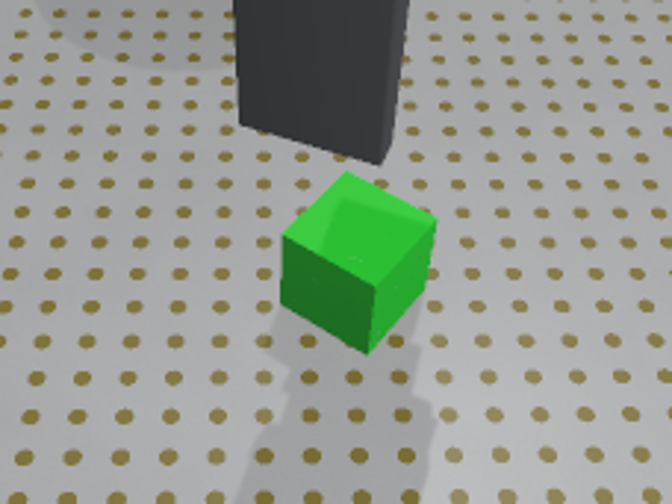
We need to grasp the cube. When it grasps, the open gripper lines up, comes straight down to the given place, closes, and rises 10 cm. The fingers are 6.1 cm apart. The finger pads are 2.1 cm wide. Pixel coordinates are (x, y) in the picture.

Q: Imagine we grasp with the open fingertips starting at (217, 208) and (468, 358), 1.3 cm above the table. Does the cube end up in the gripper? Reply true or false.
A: true
